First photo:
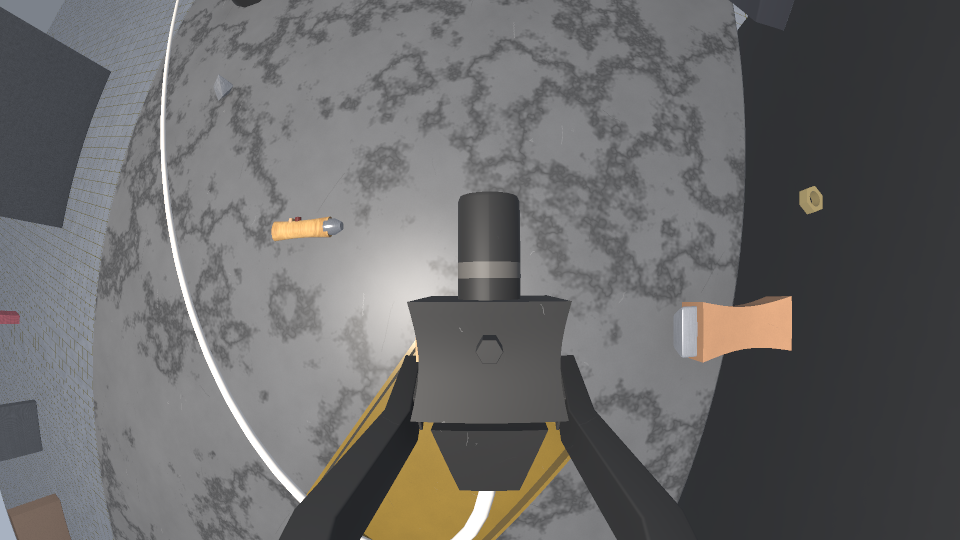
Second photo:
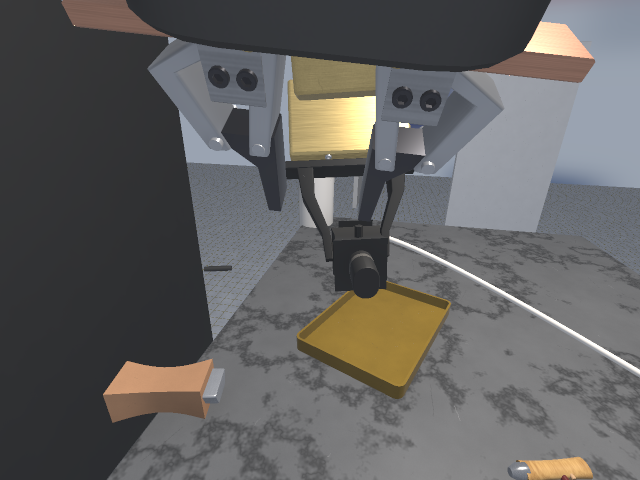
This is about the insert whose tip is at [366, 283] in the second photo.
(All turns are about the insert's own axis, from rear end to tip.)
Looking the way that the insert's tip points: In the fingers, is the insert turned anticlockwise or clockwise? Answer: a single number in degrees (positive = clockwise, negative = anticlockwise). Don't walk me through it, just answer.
0
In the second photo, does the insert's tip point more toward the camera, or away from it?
toward
